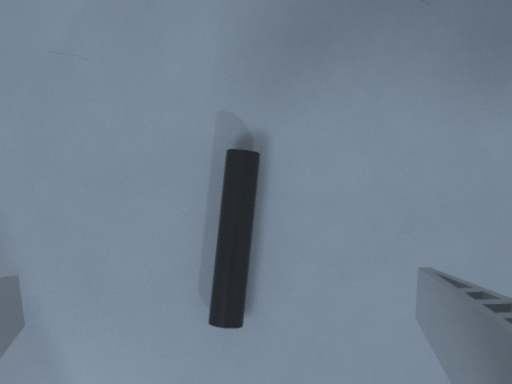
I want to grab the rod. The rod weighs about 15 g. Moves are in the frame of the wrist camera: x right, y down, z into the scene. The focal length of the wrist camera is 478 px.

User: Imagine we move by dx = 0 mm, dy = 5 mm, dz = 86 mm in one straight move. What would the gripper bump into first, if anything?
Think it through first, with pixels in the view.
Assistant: Path of the gripper's tip: (218, 297) to (235, 263)
Height above the table: 115 mm to 29 mm
Nothing is in the way.
Answer: Nothing
